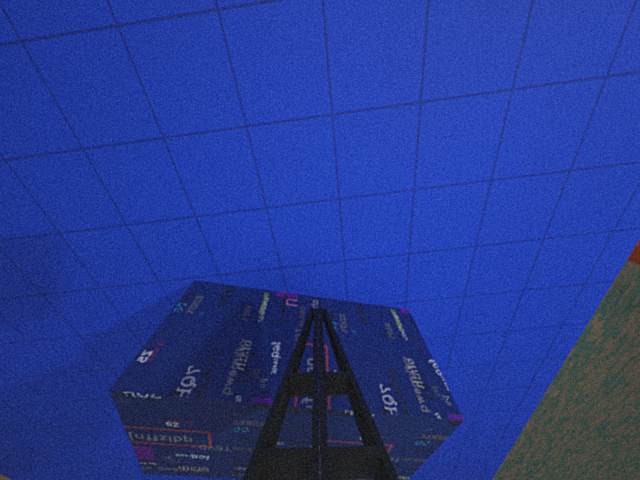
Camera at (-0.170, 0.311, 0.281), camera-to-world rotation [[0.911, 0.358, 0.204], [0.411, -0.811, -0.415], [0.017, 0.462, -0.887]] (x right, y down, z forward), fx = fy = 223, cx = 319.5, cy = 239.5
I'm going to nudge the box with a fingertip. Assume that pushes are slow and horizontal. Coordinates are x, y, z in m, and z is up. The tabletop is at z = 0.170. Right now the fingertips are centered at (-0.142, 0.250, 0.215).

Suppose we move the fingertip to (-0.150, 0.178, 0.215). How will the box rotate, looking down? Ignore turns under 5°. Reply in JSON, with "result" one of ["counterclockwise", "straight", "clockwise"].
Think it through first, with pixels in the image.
The push goes from (318, 312) to (247, 399).
In the image, it goes mostly down.
The center of mass is at (294, 380). Projected to the push's height, it's at (292, 405).
The push's line passes left of the center of mass.
Pushing down, left of the center of mass, turns it counterclockwise.
Answer: {"result": "counterclockwise"}
